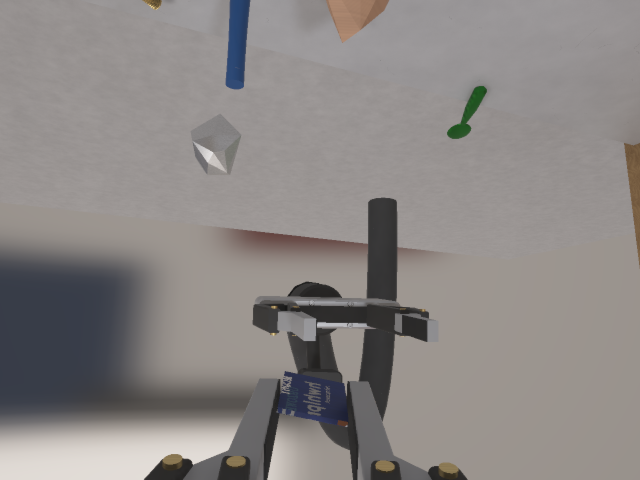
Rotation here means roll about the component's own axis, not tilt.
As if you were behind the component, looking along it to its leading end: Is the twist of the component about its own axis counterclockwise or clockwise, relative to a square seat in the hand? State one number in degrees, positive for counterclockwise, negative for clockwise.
-10
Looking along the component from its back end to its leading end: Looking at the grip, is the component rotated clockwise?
Yes
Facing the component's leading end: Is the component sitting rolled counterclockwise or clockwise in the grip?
Counterclockwise
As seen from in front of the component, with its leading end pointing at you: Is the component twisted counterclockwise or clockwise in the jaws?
Counterclockwise
